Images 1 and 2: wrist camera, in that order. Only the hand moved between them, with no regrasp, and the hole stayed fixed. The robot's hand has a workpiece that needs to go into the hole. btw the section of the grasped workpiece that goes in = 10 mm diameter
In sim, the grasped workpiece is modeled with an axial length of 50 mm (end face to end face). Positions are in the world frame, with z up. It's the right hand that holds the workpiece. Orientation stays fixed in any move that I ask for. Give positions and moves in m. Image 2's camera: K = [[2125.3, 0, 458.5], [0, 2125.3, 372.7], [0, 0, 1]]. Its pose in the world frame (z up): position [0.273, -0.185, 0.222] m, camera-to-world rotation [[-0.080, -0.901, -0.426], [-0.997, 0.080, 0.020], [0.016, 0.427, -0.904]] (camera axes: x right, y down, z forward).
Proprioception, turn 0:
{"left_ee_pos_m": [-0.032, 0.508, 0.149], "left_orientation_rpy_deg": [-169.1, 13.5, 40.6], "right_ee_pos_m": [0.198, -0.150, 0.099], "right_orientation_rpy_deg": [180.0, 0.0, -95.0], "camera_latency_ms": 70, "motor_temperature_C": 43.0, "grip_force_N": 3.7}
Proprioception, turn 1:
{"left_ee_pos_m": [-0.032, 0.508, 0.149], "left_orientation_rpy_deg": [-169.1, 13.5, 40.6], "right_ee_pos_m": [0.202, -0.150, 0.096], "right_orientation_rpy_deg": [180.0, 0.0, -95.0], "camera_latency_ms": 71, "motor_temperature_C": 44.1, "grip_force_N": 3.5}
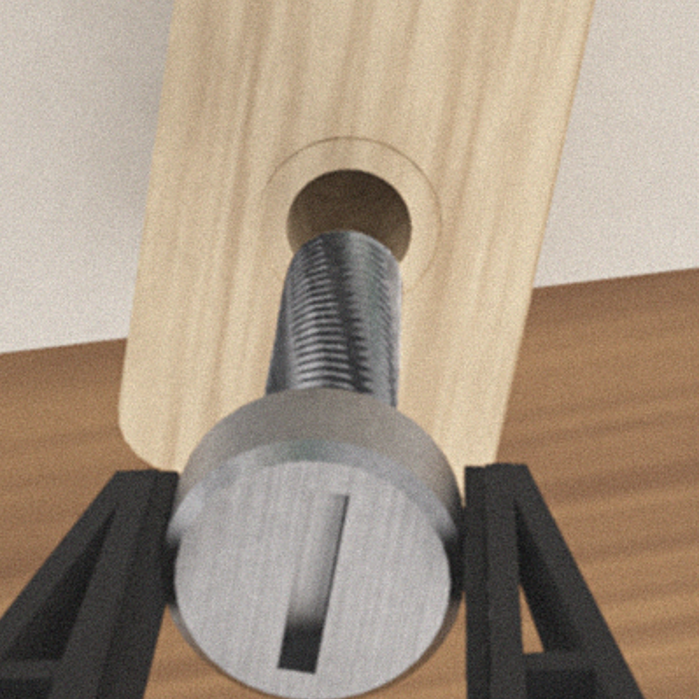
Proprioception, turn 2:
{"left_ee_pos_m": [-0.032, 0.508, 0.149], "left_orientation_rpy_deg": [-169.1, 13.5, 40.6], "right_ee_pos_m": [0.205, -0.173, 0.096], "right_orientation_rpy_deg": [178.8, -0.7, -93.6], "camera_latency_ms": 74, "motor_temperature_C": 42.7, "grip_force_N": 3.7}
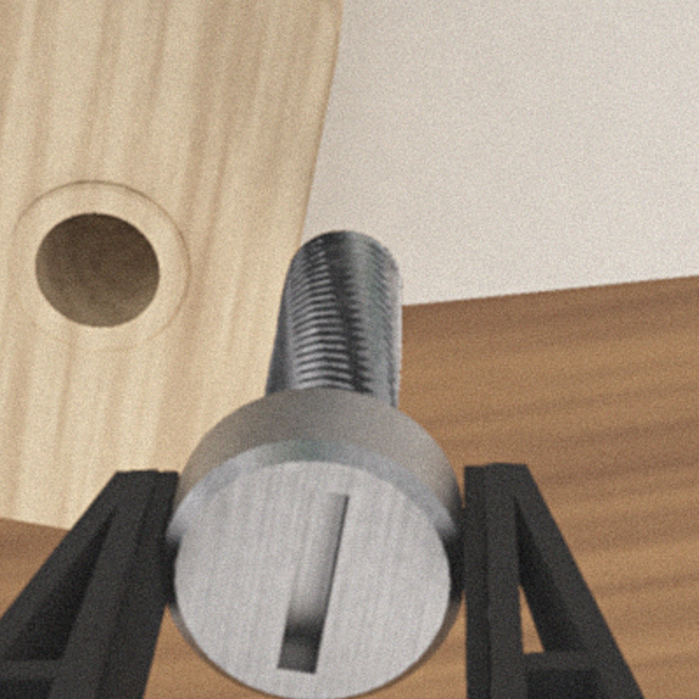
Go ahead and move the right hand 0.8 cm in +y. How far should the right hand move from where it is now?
[0.000, 0.008, 0.000]
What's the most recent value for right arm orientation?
[178.8, -0.7, -93.6]
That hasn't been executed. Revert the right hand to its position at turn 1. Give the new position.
[0.202, -0.150, 0.096]
